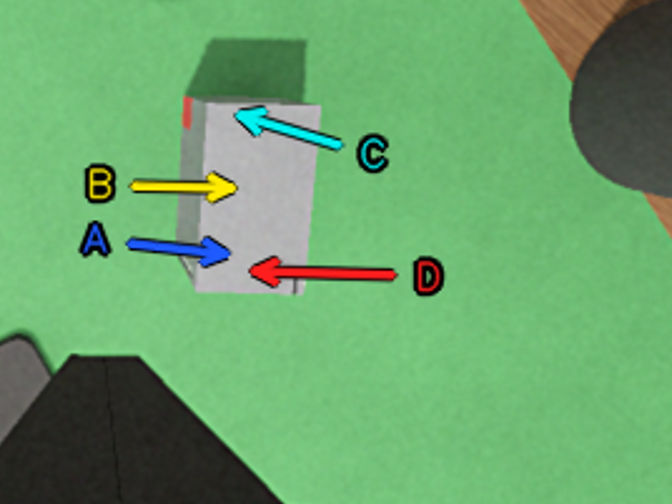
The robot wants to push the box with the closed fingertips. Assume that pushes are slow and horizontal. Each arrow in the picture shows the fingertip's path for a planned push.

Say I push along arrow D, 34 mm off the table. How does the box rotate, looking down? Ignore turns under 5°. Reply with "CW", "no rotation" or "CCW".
CW
